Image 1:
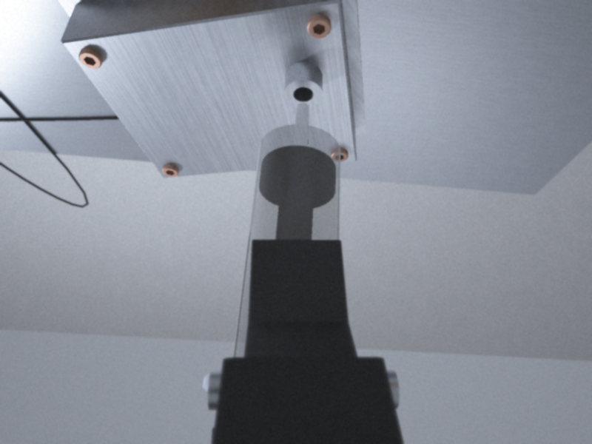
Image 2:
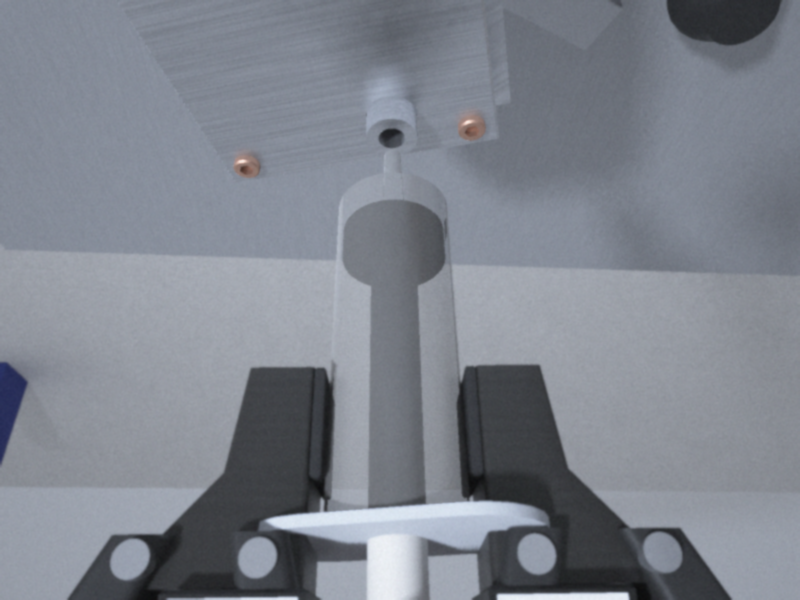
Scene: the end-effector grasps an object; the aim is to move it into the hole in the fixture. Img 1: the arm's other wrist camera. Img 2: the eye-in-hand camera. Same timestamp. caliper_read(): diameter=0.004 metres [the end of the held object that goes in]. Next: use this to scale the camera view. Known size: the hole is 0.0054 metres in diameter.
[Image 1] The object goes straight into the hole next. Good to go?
Not yet. Tilt the object's rear end 2° right, pivoting on its tip. Then slide it straight in.
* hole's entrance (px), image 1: [303, 94]
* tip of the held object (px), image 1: [303, 107]
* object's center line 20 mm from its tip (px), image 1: [298, 168]
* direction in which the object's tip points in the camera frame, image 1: [0.06, -0.87, 0.49]
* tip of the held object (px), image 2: [392, 155]
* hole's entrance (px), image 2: [391, 138]
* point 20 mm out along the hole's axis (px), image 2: [392, 215]
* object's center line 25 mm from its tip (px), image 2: [393, 255]
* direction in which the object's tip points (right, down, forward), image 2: [-0.02, -0.83, 0.55]
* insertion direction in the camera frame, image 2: [-0.01, -0.85, 0.52]
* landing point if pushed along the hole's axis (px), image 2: [392, 138]
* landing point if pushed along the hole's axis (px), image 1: [303, 94]
